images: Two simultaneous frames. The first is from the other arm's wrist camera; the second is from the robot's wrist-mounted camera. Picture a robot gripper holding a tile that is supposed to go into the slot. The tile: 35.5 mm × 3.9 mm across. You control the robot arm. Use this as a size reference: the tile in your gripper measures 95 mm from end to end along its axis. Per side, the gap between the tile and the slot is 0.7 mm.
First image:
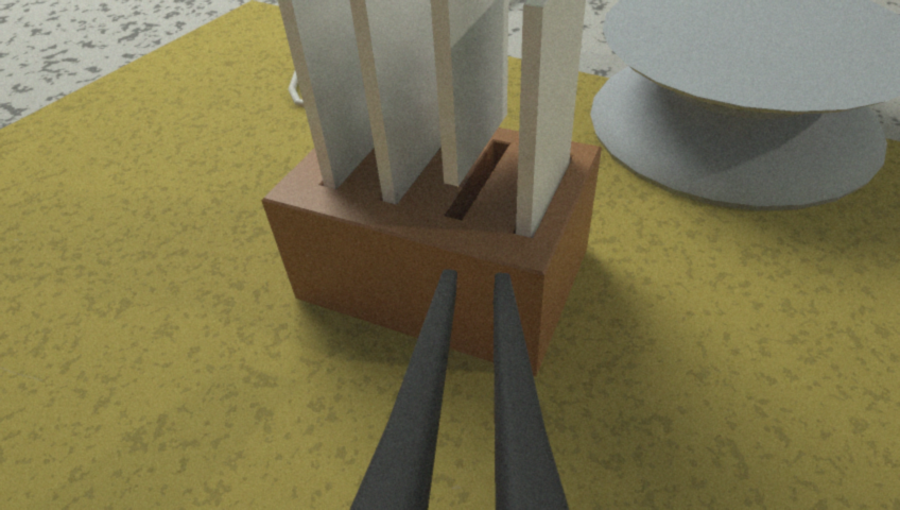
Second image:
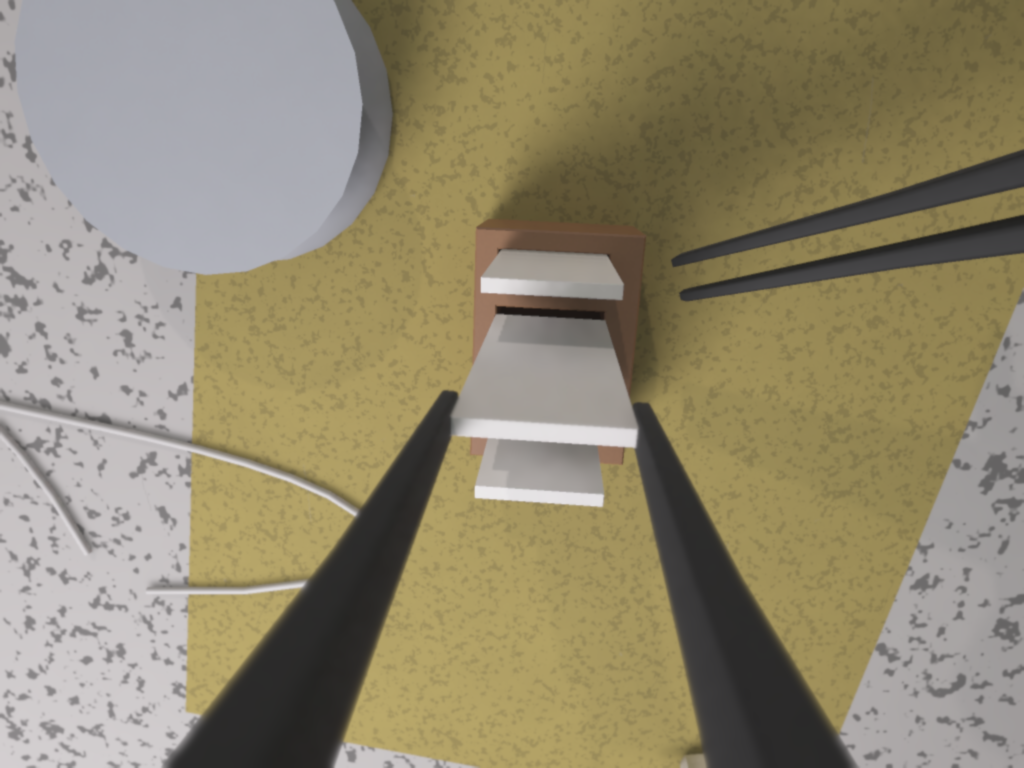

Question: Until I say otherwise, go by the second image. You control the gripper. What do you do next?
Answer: It's lined up and straight, so guide it straight in.

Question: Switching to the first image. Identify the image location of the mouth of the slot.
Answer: (478, 176)

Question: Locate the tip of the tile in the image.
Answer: (477, 147)

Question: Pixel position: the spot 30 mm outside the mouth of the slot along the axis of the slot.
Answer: (476, 78)

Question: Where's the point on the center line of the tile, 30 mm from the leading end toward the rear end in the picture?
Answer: (475, 39)

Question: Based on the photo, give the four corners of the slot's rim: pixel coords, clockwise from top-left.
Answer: (493, 140), (509, 143), (461, 219), (443, 214)

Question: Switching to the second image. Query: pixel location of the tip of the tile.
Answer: (550, 323)

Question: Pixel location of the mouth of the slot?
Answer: (550, 316)

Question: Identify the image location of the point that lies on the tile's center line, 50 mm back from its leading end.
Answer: (547, 366)

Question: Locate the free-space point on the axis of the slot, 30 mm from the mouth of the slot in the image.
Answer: (548, 337)

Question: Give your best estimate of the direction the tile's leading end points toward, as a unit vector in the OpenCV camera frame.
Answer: [0.06, -0.30, 0.95]

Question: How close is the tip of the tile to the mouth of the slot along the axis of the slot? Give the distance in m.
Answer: 0.010 m

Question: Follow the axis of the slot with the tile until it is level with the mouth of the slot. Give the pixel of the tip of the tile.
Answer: (550, 316)

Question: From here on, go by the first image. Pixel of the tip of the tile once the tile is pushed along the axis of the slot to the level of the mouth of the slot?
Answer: (478, 176)

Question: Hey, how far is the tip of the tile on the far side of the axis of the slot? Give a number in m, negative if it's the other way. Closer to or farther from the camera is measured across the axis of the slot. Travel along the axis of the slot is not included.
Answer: 0.000
